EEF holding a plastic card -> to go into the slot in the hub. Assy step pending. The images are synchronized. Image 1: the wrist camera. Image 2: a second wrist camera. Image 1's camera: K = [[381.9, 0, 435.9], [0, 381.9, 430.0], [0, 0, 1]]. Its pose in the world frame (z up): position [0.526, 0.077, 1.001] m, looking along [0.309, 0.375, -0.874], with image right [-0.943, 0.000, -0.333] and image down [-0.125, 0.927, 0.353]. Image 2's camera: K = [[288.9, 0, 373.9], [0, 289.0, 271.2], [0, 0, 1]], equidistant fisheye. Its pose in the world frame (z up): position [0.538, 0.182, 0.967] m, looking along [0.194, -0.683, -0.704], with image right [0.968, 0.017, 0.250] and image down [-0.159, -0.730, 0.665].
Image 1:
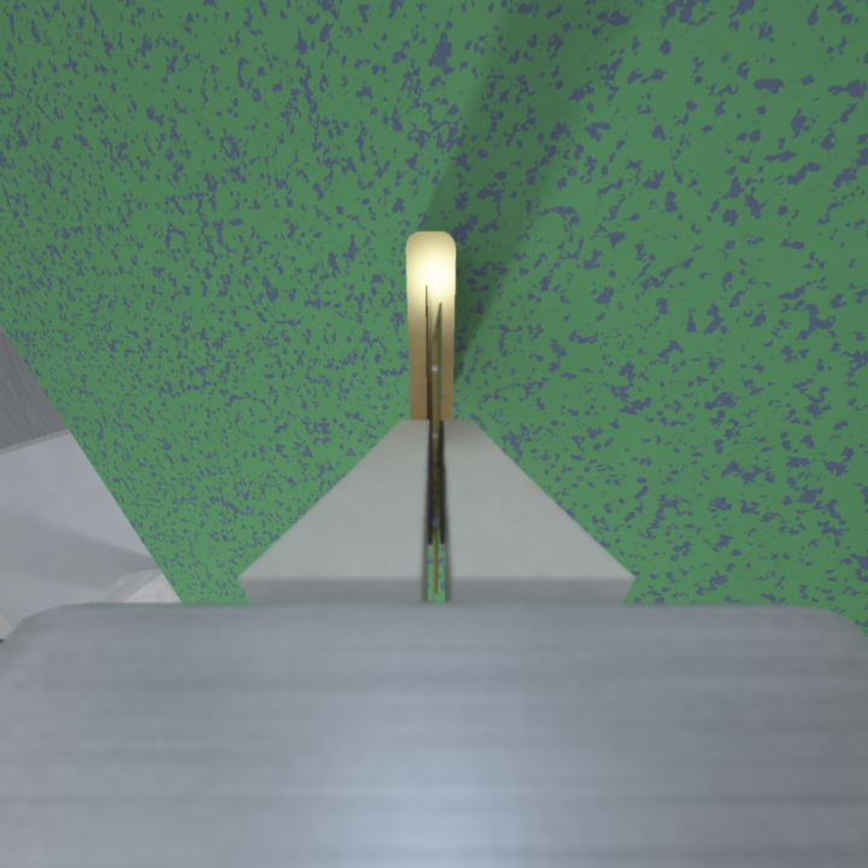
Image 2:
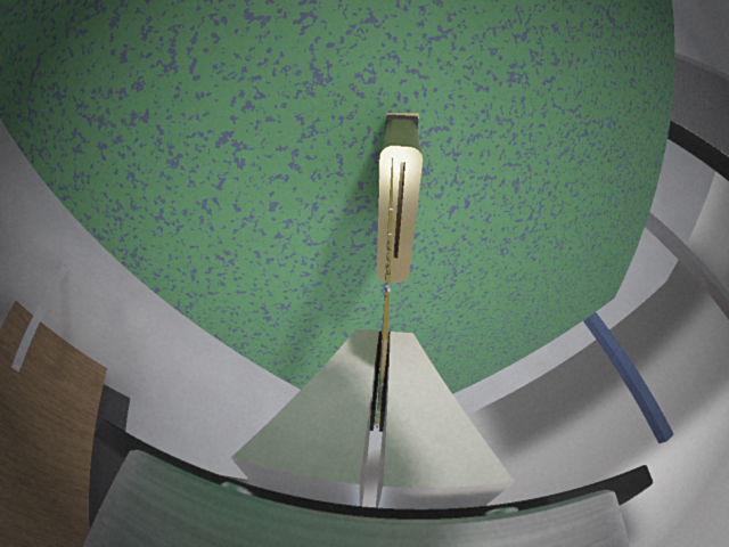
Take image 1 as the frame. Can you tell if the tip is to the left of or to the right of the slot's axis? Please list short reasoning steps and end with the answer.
Tip at (440, 374), slot at (429, 357)
Gap along the axis ≈ 7.0 mm
Pushed straight in, it lands at (440, 370)
Its miss has a component of 11.1 px to the right
Scale that way ≈ 2.43 px/mm
Offset = 11.1 / 2.43 = 4.6 mm
So: right
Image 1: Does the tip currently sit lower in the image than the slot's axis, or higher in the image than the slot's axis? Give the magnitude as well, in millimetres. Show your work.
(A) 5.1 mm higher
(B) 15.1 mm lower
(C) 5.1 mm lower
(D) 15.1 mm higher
Tip at (440, 374), slot at (429, 357)
Gap along the axis ≈ 7.0 mm
Pushed straight in, it lands at (440, 370)
Its miss has a component of 12.3 px toward the bottom of the picture
Scale that way ≈ 2.41 px/mm
Offset = 12.3 / 2.41 = 5.1 mm
So: C
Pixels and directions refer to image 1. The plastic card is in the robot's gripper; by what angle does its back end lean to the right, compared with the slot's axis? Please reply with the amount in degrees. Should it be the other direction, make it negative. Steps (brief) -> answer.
Tip at (440, 374)
50 mm back along its center line: (438, 418)
If it were straight, that would be at (442, 417)
The difference has a component of 3.9 px to the left
At about 3.62 px/mm, that's 3.9 / 3.62 = 1.1 mm
Its back end leans asin(1.1 / 50) = 1° that way, so its tip points to the right
So: -1
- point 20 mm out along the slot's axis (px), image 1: (428, 368)
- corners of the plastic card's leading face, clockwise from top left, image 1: (439, 306), (442, 306), (441, 433), (439, 433)
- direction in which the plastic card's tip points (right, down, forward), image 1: [0.02, -0.38, 0.92]
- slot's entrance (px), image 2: (399, 214)
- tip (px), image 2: (389, 212)
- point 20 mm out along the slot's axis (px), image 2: (398, 239)
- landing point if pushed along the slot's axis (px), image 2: (390, 205)
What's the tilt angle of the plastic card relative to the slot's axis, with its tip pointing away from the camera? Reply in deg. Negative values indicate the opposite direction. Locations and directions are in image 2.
0
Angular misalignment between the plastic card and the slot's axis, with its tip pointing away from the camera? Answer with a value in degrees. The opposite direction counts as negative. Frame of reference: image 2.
0
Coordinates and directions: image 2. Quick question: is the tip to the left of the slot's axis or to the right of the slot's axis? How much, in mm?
left, 4.5 mm
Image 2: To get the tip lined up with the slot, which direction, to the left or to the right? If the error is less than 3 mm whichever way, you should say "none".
right
